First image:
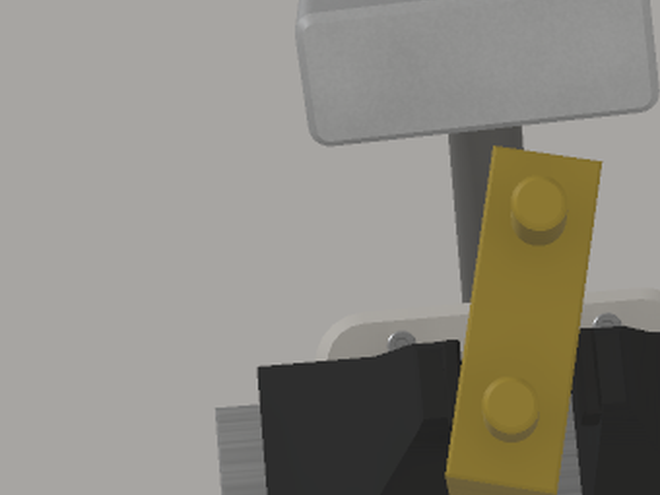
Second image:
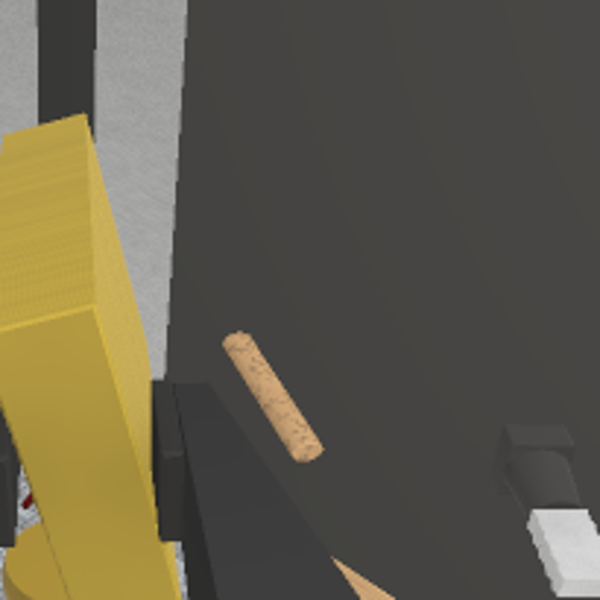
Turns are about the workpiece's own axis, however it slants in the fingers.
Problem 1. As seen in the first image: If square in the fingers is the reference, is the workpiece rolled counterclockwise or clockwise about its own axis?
Clockwise

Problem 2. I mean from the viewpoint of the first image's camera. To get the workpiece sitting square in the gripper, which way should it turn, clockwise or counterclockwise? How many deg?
Counterclockwise, 14°

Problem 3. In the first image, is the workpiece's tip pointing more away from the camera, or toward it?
Toward
